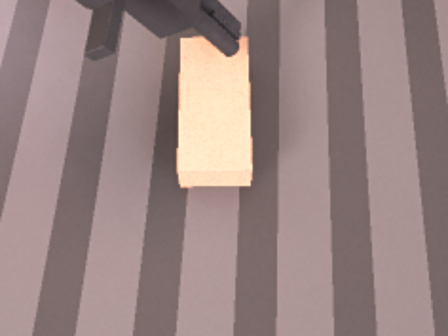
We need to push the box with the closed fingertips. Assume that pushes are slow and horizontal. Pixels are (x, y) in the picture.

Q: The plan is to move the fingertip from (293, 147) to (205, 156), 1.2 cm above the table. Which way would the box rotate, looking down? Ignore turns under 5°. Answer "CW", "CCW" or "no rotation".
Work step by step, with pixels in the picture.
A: In the picture, it goes mostly left.
The center of mass is at (214, 110).
The push's line passes below the center of mass.
Pushing left, below the center of mass, turns it clockwise.
Answer: CW
